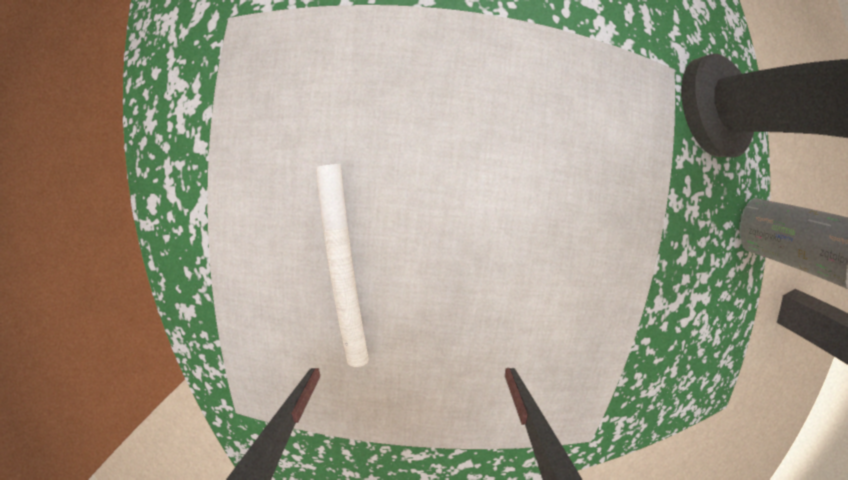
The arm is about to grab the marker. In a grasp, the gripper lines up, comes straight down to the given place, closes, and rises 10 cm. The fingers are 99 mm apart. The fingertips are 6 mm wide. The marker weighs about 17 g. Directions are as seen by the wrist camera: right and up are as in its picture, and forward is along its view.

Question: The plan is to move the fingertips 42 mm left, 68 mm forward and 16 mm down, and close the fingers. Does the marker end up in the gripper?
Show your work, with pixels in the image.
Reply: Open fingertips: (297, 353) and (425, 358)
Their height above the table: 6 mm
Way in: clear.
The fingers overlap it by 10 mm from their tips.
Width at the pads: 15 mm
Once gripped, the pads press on it head-on.
Weight: about 17 g
Center of mass: (341, 271), 69 mm horizontally from the middle of where it's gripped
The pads can hold that.
Answer: Yes.

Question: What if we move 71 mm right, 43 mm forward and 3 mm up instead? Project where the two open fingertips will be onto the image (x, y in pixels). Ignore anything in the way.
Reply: (446, 345) and (586, 335)

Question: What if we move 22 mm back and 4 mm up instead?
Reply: (306, 380) and (516, 381)

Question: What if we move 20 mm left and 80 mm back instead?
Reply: (206, 442) and (497, 469)

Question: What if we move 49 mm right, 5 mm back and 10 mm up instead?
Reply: (409, 362) and (592, 349)

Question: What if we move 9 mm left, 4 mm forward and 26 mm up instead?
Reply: (304, 324) and (488, 324)

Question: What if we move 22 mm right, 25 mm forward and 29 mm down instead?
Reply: (369, 400) and (526, 395)

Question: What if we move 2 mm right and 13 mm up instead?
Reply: (322, 350) and (510, 349)
